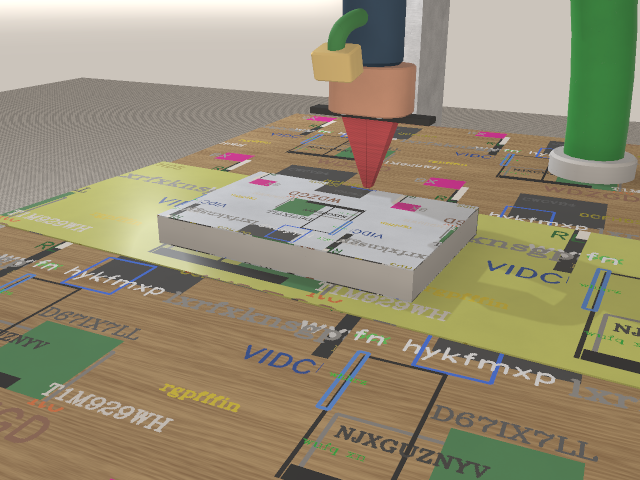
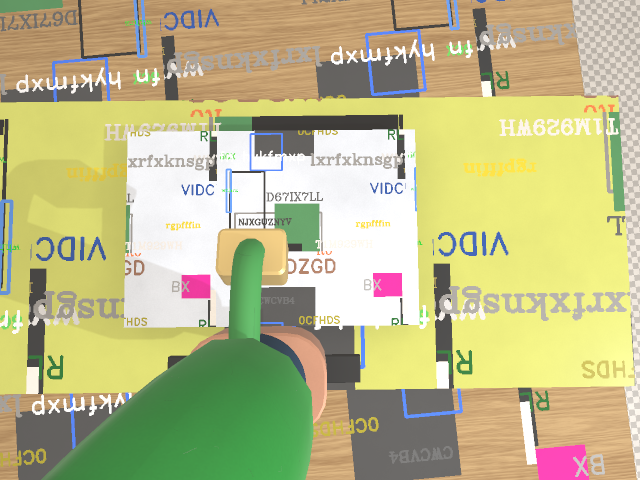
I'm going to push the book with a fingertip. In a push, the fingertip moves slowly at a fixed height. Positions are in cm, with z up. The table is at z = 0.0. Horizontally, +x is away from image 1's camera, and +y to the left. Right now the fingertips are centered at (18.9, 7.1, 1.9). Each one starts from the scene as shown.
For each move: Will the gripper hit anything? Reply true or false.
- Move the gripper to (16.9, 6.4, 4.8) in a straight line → false
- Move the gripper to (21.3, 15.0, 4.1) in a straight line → false
